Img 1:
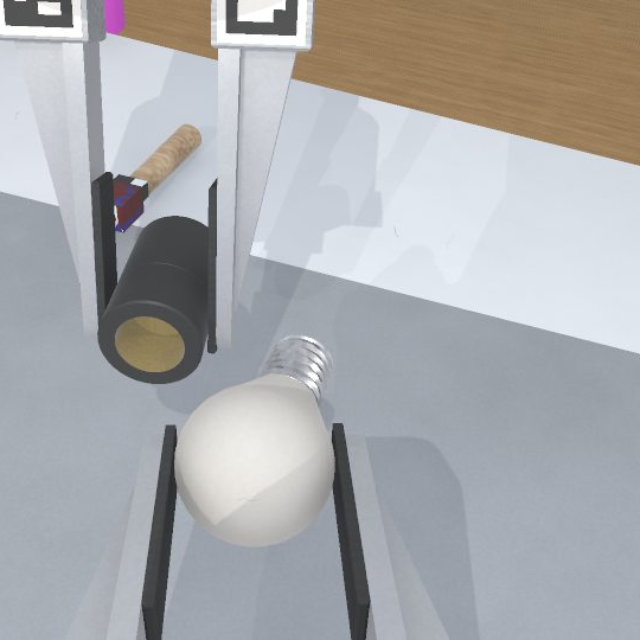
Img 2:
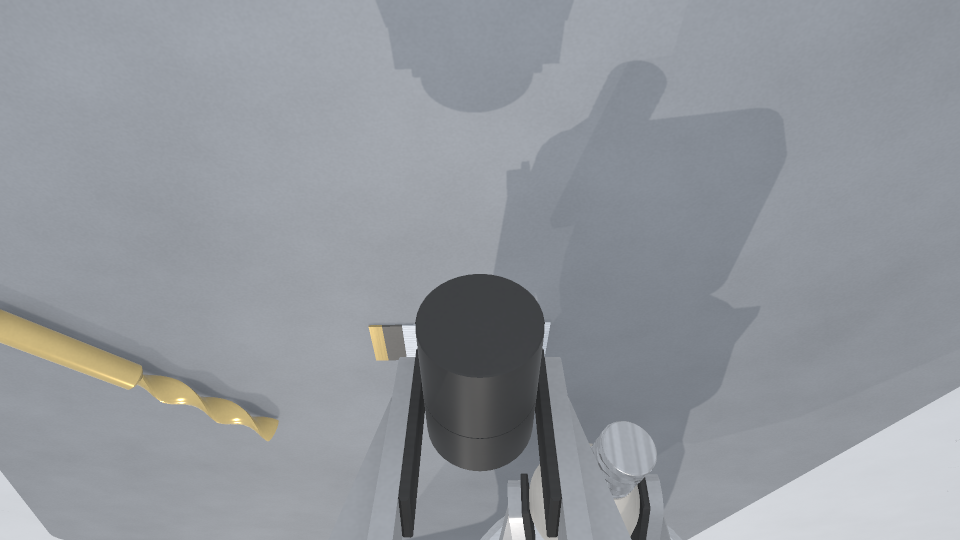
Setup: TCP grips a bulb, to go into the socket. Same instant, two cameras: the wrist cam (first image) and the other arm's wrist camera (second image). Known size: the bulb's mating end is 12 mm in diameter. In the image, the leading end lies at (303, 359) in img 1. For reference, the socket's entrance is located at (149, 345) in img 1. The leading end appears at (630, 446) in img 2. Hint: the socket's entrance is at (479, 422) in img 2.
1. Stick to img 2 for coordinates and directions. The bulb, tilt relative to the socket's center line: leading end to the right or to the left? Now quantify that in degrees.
13° right

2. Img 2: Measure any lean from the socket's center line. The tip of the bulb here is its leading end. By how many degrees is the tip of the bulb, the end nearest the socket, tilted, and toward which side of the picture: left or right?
13° to the right

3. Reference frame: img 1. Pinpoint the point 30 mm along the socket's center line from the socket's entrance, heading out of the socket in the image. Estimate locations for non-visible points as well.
(109, 460)

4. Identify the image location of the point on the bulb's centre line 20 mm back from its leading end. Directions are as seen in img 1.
(268, 433)

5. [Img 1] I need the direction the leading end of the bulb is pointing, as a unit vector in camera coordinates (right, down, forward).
[0.33, -0.57, 0.76]

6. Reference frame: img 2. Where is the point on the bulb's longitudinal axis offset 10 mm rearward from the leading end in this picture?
(611, 468)

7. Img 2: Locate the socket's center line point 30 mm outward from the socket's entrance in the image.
(479, 486)

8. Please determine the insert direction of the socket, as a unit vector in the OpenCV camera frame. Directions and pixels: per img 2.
[0.00, -0.66, -0.75]

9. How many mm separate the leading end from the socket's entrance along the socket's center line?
4.6 mm

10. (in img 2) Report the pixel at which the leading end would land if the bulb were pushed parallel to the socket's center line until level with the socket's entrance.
(634, 435)

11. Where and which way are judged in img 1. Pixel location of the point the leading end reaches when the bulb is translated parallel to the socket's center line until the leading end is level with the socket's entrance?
(304, 343)

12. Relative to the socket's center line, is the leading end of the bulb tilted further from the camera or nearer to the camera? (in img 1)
nearer

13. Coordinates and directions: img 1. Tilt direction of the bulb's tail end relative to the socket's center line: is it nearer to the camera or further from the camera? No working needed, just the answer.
further
